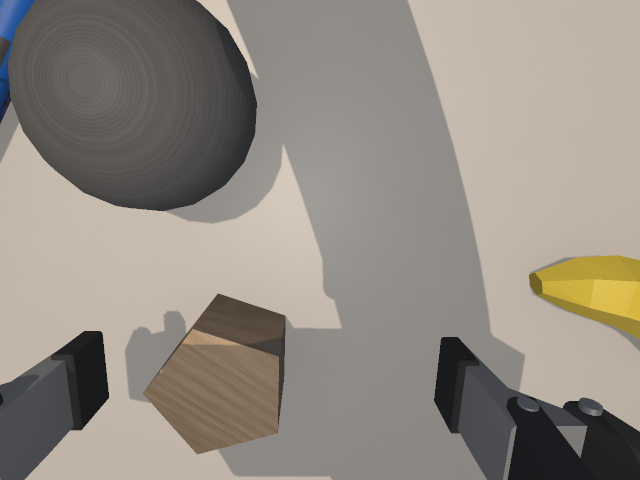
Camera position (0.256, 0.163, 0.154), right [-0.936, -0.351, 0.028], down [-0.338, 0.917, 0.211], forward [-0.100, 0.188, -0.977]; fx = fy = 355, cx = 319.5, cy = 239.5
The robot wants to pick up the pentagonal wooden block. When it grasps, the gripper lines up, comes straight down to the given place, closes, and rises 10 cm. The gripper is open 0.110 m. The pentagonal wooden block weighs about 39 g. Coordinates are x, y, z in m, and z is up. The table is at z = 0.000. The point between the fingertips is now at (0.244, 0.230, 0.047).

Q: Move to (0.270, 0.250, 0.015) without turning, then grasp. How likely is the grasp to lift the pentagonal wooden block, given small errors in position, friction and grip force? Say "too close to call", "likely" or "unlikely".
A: likely

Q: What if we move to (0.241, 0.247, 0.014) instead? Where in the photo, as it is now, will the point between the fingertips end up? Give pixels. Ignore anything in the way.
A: (276, 361)

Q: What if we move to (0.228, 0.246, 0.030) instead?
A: (304, 392)
